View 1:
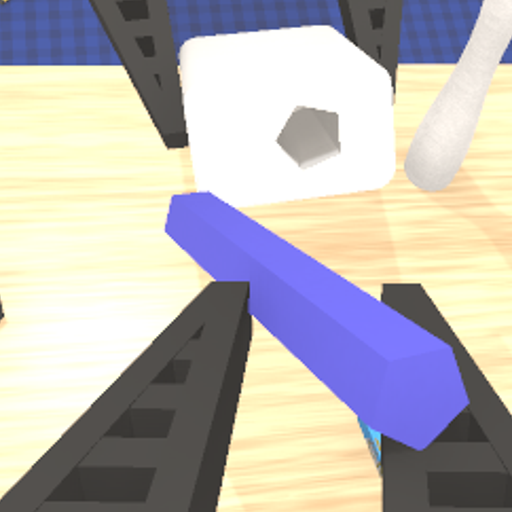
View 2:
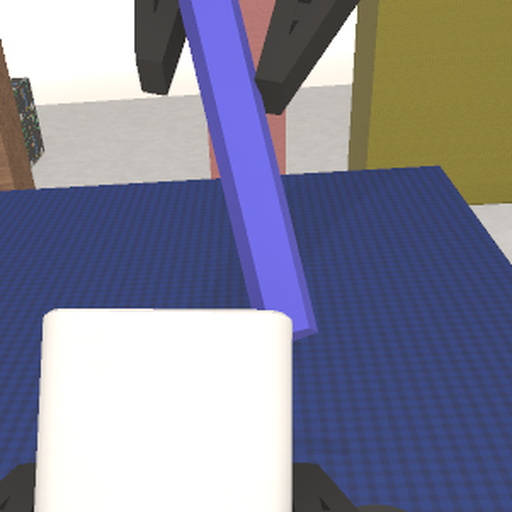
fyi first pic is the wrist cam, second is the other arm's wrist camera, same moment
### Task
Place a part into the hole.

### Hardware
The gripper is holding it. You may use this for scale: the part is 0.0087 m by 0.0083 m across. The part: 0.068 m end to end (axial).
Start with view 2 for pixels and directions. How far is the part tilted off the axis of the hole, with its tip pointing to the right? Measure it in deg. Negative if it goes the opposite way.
14
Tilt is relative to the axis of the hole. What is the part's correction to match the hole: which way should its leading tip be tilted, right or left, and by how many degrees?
Left, 14 degrees
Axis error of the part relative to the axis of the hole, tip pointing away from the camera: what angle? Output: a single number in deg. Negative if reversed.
6
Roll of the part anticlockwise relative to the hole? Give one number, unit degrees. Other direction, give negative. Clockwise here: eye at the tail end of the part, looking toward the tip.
14
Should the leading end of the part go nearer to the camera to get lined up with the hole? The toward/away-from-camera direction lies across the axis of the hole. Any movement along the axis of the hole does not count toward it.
yes
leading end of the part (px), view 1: (192, 217)
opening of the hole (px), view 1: (310, 136)
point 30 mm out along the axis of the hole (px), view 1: (351, 204)
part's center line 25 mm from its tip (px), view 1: (245, 259)
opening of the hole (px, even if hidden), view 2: (153, 333)
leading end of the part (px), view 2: (289, 337)
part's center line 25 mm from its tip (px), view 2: (250, 173)
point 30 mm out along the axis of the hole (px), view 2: (159, 123)
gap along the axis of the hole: 2.5 mm
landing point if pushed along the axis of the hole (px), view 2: (289, 354)
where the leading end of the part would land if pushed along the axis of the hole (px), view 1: (191, 212)
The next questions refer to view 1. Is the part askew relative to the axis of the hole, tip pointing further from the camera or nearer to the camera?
further
